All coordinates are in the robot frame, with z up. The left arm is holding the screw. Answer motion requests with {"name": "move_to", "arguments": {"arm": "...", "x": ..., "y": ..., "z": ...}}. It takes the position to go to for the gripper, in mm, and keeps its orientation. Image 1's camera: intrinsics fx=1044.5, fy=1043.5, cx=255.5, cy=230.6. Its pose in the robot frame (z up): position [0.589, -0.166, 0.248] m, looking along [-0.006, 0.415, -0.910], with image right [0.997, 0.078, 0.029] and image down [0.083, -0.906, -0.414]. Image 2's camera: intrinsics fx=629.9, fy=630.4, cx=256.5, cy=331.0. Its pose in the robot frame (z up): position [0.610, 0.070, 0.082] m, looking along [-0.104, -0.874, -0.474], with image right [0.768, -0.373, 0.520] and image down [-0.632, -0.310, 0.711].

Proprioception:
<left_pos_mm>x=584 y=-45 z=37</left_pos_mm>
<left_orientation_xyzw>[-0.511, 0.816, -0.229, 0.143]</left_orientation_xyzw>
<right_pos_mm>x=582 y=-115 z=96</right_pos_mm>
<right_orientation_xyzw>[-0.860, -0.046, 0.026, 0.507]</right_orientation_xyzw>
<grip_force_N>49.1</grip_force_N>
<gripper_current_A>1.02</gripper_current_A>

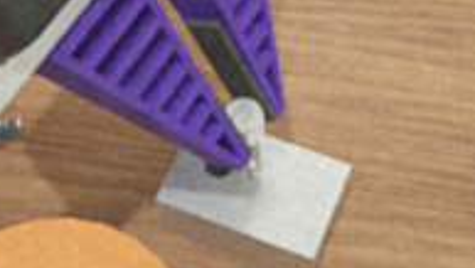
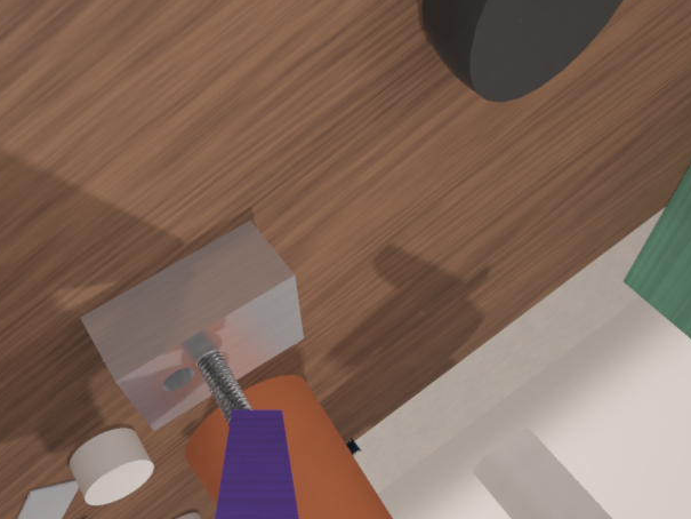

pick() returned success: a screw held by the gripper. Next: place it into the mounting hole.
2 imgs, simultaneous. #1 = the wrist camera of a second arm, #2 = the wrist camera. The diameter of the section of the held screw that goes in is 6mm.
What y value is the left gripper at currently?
-45 mm
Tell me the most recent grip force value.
49.1 N
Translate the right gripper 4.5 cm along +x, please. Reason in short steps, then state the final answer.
Now at x=582 y=-115 z=96
Move by x=45 y=0 z=0
x: 582 + 45 = 627
y: -115 + 0 = -115
z: 96 + 0 = 96
So: {"name": "move_to", "arguments": {"arm": "right", "x": 627, "y": -115, "z": 96}}
